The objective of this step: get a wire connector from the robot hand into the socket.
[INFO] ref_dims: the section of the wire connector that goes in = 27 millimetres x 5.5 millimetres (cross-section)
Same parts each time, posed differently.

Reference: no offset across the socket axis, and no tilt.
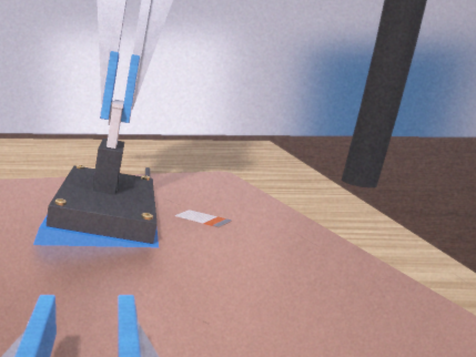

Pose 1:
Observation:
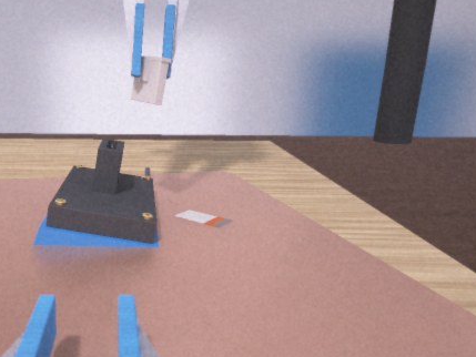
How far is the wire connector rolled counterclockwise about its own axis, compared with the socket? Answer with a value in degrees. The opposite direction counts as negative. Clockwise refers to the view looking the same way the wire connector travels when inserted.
31
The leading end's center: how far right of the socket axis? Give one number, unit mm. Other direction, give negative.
15.6

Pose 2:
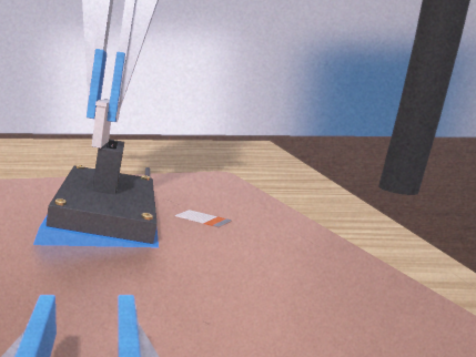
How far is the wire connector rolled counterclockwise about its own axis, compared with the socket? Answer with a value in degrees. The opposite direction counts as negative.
-6
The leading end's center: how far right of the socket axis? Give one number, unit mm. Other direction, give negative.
-7.1

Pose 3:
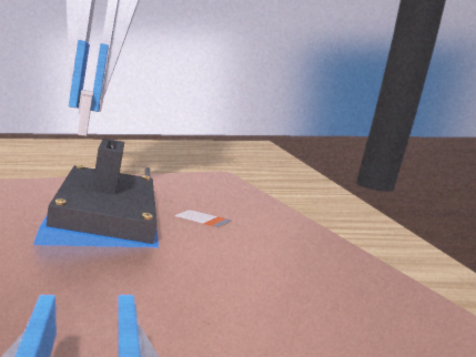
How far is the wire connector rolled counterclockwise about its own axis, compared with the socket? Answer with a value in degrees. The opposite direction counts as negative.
4
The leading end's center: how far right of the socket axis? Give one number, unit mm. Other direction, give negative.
-18.9
